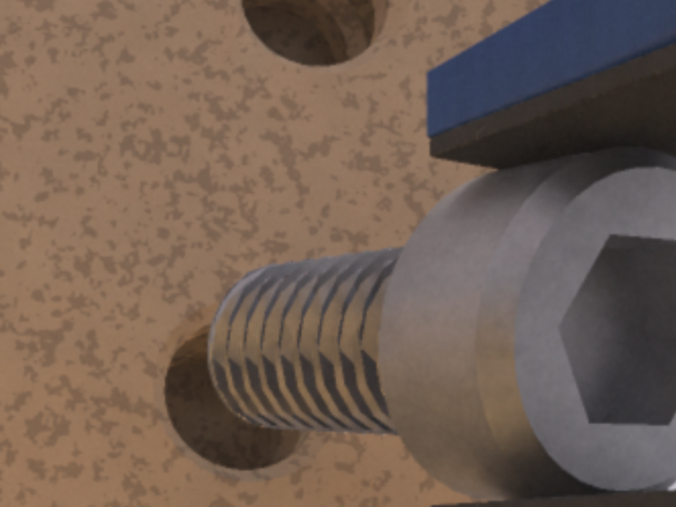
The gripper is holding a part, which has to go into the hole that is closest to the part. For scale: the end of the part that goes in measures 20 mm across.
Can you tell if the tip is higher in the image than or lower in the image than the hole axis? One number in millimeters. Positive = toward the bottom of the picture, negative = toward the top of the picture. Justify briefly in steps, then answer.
Tip at x=273, y=347, hole at x=246, y=389
Gap along the axis ≈ 13.2 mm
Pushed straight in, it lands at x=237, y=380
Its miss has a component of 9.5 px toward the top of the picture
Scale that way ≈ 7.37 px/mm
Offset = 9.5 / 7.37 = 1.3 mm
So: -1.3
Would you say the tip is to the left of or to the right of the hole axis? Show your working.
Tip at x=273, y=347, hole at x=246, y=389
Gap along the axis ≈ 13.2 mm
Pushed straight in, it lands at x=237, y=380
Its miss has a component of 8.5 px to the left
Scale that way ≈ 7.55 px/mm
Offset = 8.5 / 7.55 = 1.1 mm
So: left
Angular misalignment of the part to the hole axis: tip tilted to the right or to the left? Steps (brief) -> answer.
Tip at x=273, y=347
30 mm back along its center line: x=461, y=339
If it were straight, that would be at x=379, y=249
The difference has a component of 87.8 px to the right
At about 10.02 px/mm, that's 87.8 / 10.02 = 8.8 mm
Its back end leans asin(8.8 / 30) = 17° that way, so its tip points to the left
So: left
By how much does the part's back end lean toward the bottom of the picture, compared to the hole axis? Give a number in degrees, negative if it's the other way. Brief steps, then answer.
Tip at x=273, y=347
30 mm back along its center line: x=461, y=339
If it were straight, that would be at x=379, y=249
The difference has a component of 80.2 px toward the bottom of the picture
At about 9.72 px/mm, that's 80.2 / 9.72 = 8.3 mm
Its back end leans asin(8.3 / 30) = 16° that way, so its tip points toward the top of the picture
So: +16
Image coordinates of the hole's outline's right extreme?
x=325, y=390
